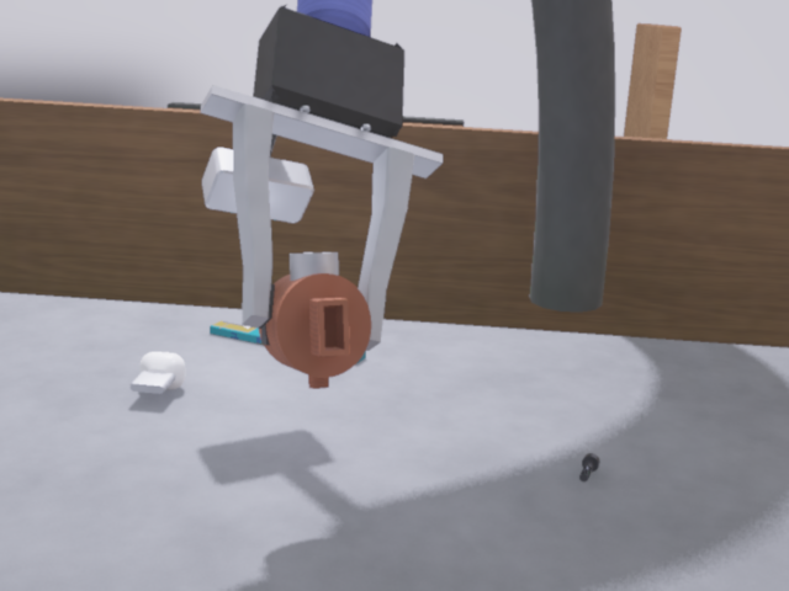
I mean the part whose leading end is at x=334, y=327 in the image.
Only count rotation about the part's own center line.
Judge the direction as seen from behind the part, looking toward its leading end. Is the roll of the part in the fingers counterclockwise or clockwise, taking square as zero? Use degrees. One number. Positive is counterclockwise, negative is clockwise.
-15
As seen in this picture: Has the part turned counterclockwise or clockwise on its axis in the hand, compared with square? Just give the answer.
Counterclockwise
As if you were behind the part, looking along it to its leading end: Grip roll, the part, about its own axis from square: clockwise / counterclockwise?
Clockwise
